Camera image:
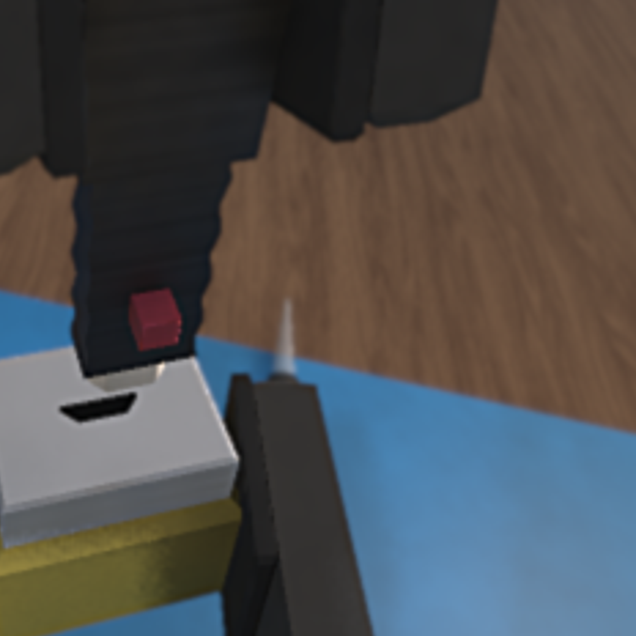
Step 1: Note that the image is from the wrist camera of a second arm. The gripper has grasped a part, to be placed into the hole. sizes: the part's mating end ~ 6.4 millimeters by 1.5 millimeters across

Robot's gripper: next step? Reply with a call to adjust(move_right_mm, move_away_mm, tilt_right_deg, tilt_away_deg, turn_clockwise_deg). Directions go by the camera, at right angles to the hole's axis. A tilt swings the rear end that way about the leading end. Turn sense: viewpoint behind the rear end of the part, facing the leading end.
adjust(-2.1, 1.0, 0, 3, 0)
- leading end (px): [128, 381]
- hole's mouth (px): [100, 408]
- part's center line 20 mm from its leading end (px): [147, 201]
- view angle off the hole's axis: 35 degrees
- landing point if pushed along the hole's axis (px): [124, 420]
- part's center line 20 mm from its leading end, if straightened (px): [147, 192]
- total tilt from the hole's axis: 3 degrees
